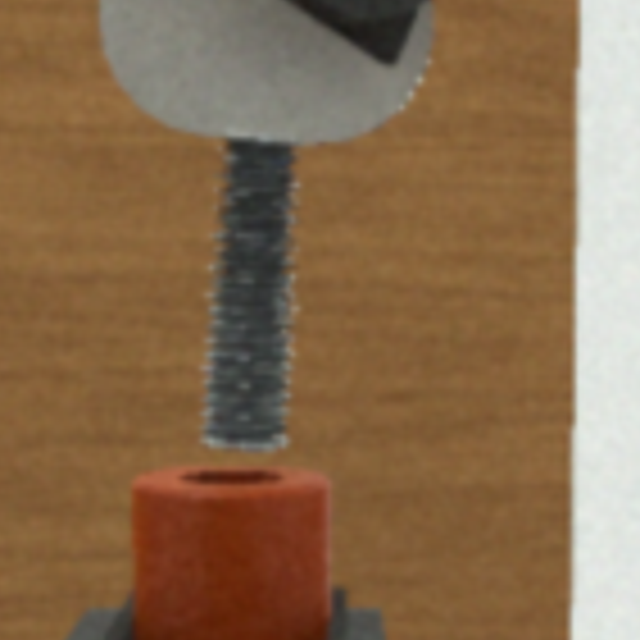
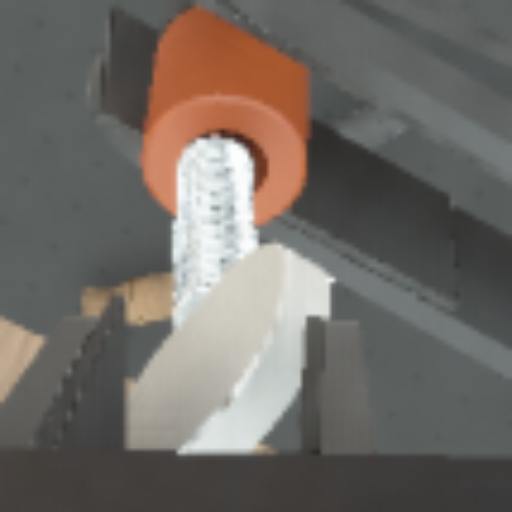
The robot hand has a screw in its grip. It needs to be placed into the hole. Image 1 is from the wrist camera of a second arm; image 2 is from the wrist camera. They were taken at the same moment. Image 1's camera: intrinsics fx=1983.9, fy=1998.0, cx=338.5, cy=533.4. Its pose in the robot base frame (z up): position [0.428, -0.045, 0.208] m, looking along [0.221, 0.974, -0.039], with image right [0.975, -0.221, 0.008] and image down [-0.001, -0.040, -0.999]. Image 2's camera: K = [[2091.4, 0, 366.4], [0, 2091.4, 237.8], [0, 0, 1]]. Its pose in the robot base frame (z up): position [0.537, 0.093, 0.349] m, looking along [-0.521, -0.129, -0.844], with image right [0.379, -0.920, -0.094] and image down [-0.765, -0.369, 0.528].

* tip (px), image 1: [243, 445]
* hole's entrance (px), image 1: [231, 477]
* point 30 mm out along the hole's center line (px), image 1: [227, 6]
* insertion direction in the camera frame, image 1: [0.00, 0.99, 0.16]
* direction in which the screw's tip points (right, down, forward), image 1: [-0.07, 0.98, 0.18]
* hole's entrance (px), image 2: [224, 166]
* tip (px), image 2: [215, 167]
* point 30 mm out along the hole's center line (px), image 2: [201, 417]
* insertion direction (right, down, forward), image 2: [0.00, -0.60, 0.80]
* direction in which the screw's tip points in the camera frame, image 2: [-0.06, -0.56, 0.83]
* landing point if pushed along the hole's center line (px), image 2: [216, 153]
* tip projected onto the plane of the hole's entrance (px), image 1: [243, 474]
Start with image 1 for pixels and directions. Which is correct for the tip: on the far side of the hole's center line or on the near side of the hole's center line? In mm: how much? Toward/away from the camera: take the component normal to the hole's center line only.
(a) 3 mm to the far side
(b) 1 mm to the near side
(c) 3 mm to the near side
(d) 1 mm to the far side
d
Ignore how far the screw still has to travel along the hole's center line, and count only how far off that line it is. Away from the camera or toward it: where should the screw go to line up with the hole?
Toward it
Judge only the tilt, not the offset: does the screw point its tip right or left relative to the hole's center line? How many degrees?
left, 3.7°
